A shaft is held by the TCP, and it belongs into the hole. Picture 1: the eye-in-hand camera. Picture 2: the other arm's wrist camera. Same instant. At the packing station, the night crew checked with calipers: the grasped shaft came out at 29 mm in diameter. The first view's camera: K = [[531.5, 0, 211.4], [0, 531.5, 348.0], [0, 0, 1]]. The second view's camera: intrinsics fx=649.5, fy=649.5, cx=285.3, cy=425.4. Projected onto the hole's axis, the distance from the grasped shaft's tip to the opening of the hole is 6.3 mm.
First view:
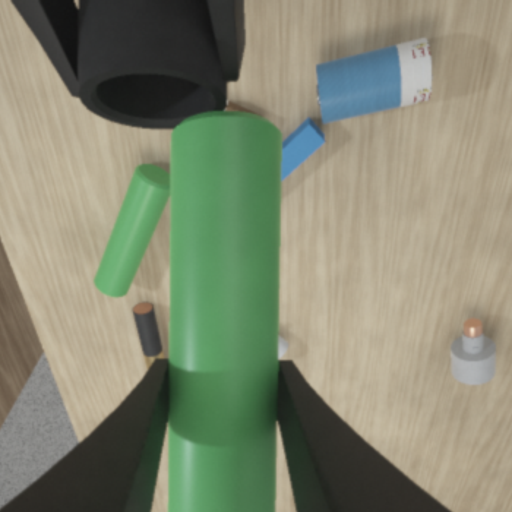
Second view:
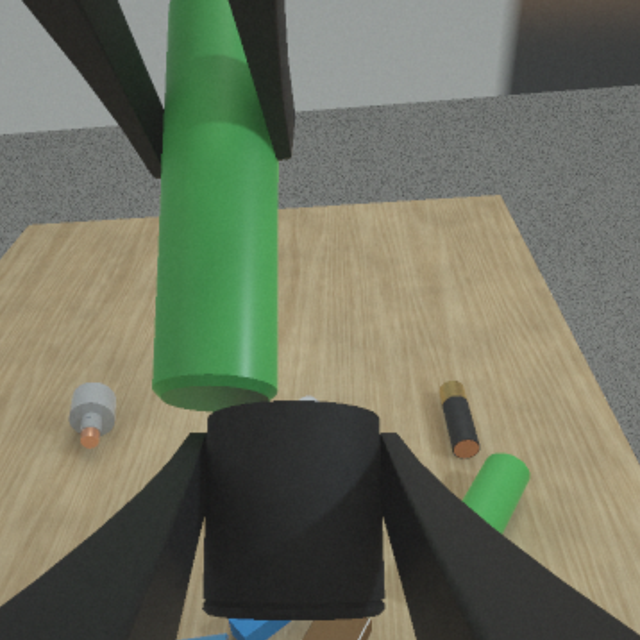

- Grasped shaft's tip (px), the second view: x=215, y=399

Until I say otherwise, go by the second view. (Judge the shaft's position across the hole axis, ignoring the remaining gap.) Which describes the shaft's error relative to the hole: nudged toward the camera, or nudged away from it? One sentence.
It's nudged away from the camera.

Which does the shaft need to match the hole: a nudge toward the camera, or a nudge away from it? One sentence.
It needs a nudge toward the camera.
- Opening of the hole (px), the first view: x=153, y=102
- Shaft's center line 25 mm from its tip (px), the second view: x=217, y=298
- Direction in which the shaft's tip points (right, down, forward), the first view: [0.01, -1.00, -0.04]
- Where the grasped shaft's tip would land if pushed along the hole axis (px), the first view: x=226, y=105
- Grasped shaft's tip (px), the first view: x=226, y=130
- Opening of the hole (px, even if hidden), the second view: x=293, y=421
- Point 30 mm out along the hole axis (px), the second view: x=292, y=293
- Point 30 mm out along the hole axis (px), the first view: x=153, y=220

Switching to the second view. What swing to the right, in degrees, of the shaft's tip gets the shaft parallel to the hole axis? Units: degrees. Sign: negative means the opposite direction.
0.0
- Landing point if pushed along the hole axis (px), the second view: x=214, y=426
